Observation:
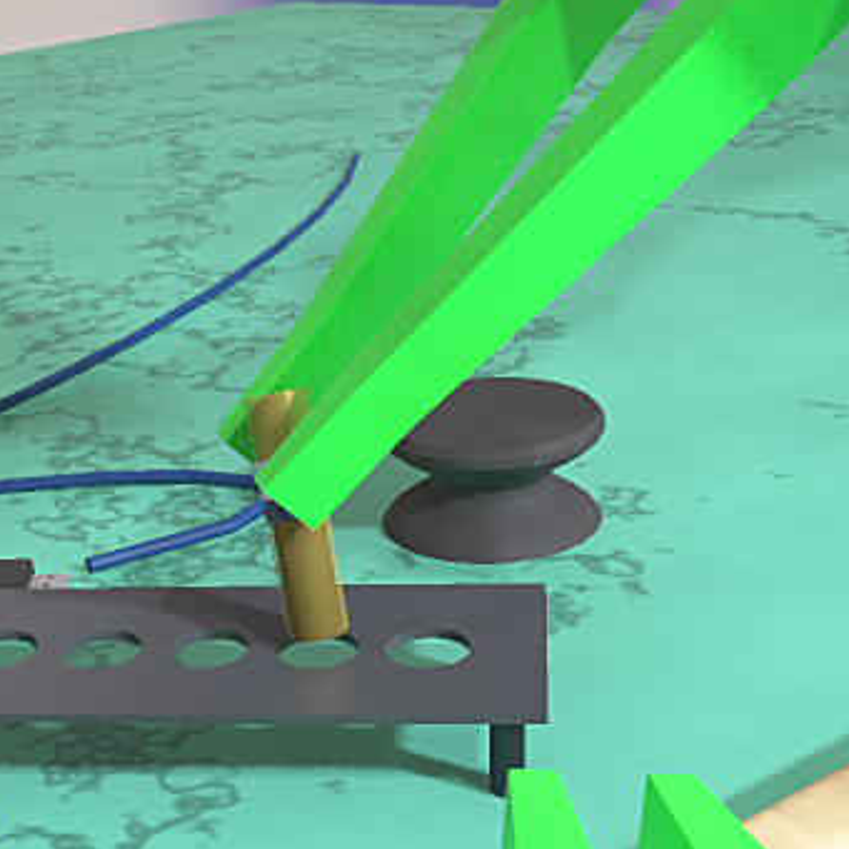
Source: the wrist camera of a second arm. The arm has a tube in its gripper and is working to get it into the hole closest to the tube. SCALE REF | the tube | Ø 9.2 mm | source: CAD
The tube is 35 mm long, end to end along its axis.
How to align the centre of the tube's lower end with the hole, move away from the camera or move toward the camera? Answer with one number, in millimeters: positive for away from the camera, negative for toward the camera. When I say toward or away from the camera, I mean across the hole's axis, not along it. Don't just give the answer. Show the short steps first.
Lower end at [318, 635], hole at [317, 647]
Gap along the axis ≈ 1.5 mm
Pushed straight in, it lands at [319, 644]
Its miss has a component of 3.1 px away from the camera
Scale that way ≈ 3.14 px/mm
Offset = 3.1 / 3.14 = 1.0 mm
Answer: -1.0

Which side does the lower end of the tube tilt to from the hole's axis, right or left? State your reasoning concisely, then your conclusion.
Lower end at [318, 635]
30 mm back along its center line: [282, 431]
If it were straight, that would be at [303, 441]
The difference has a component of 21.2 px left
At about 7.14 px/mm, that's 21.2 / 7.14 = 3.0 mm
Its upper end leans asin(3.0 / 30) = 6° that way, so its lower end points right
Answer: Right

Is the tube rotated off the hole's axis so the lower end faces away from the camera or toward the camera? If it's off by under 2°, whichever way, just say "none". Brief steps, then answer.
If it were straight, the tube would be seen about 63° from end-on
It's seen about 80° from end-on
Its upper end leans 80 - 63 = 17° away from the camera, so its lower end points toward the camera
Answer: Toward
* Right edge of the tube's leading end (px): [346, 631]
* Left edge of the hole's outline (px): [275, 651]
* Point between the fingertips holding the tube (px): [263, 479]
